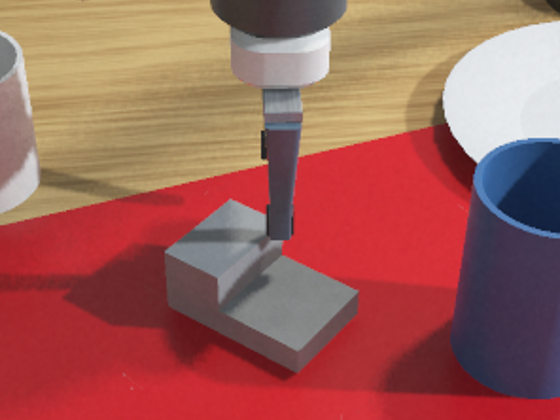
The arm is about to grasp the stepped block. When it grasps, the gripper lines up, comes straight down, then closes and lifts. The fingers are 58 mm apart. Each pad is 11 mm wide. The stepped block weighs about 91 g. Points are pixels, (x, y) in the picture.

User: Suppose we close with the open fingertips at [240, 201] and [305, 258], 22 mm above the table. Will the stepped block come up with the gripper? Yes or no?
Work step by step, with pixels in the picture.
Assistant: Way in: clear.
The fingers overlap it by 14 mm from their tips.
They only catch its edge, so the first finger pushes it aside.
Answer: No
